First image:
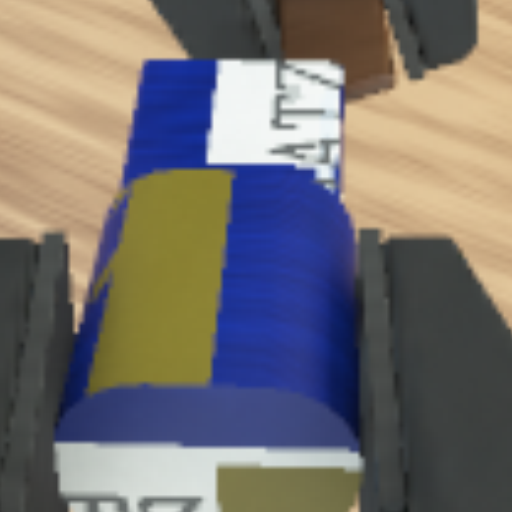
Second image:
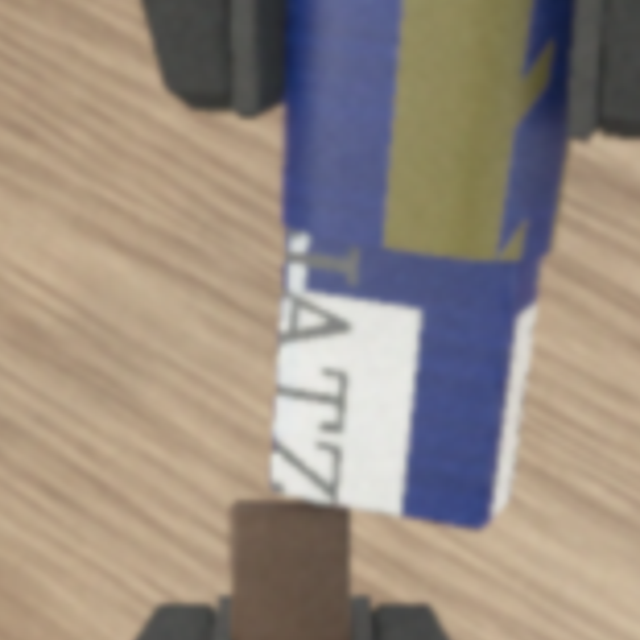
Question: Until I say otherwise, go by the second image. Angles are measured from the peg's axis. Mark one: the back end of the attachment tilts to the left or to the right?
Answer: right

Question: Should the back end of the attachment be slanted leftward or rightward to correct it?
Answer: It should be slanted leftward.

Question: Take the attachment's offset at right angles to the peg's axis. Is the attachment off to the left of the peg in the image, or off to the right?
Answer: It's off to the right.

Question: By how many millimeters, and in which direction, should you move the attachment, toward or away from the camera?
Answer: 2.9 mm away from the camera

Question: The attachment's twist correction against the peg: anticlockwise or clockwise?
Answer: The twist correction is anticlockwise.

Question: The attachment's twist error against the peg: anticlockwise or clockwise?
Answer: The twist error is clockwise.

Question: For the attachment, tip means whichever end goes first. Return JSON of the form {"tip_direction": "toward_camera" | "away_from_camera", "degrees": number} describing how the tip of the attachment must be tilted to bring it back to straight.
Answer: {"tip_direction": "toward_camera", "degrees": 5}
